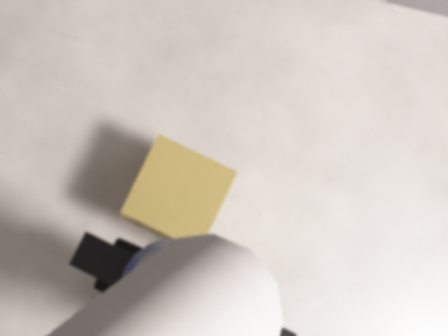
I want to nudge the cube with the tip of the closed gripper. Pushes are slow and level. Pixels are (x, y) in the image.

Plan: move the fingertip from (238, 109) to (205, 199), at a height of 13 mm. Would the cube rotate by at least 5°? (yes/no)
yes

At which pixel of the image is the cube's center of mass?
(176, 195)
